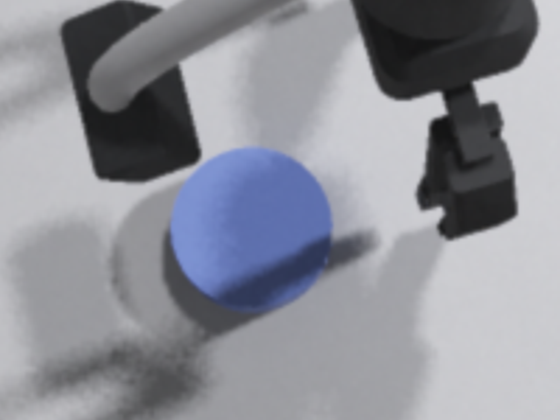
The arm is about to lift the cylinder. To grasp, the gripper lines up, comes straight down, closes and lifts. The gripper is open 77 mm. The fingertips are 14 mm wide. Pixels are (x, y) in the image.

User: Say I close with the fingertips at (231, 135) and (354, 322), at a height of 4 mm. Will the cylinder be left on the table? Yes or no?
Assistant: No
